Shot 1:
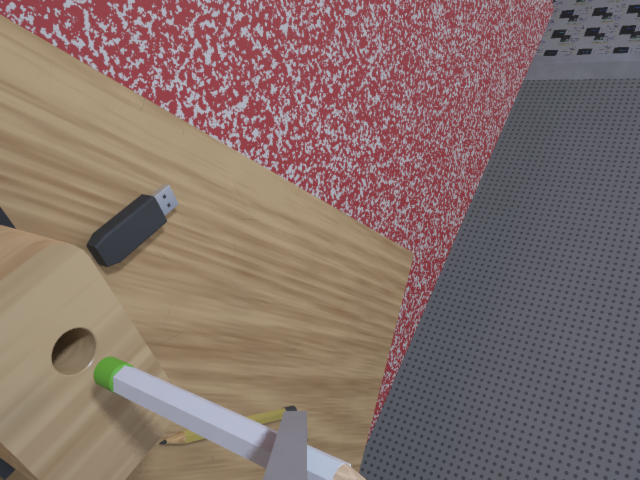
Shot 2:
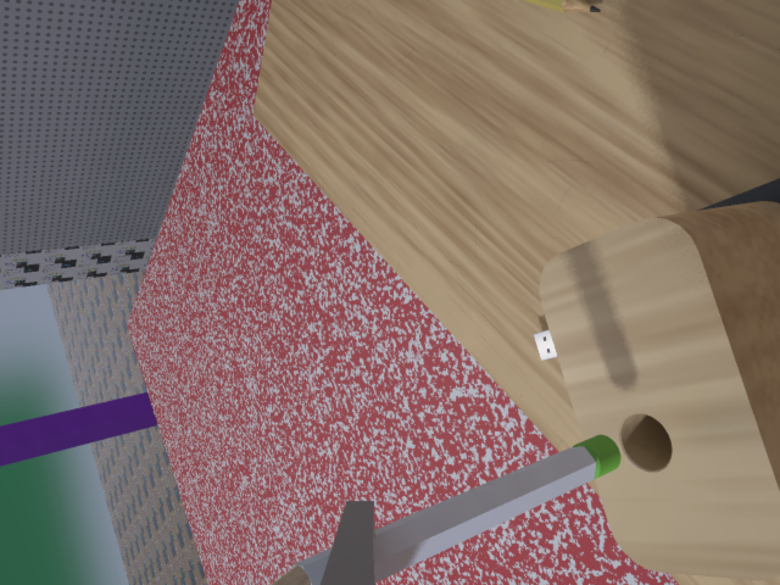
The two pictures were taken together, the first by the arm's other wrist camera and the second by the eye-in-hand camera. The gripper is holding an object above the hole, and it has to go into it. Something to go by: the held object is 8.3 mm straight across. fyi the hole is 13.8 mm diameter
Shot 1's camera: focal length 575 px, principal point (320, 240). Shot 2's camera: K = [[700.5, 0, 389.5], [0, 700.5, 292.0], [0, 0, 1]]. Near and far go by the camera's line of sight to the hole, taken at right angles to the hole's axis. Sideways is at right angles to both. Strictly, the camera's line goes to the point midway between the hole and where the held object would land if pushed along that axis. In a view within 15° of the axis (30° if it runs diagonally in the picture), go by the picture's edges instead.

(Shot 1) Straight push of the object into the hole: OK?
Yes. It's lined up and straight, so slide it straight in.
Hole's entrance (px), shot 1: (75, 351)
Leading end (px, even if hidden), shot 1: (104, 370)
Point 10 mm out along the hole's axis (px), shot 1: (95, 361)
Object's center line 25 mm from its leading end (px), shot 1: (163, 398)
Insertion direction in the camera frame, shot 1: [-0.80, -0.15, 0.58]
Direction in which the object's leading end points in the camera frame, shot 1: [-0.80, -0.15, 0.58]
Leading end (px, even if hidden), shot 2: (607, 451)
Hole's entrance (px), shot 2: (644, 442)
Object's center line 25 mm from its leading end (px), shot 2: (531, 485)
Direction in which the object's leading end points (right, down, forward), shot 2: [0.80, -0.15, 0.58]
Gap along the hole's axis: 14 mm
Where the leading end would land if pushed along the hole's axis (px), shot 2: (644, 435)
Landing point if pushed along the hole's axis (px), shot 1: (76, 356)
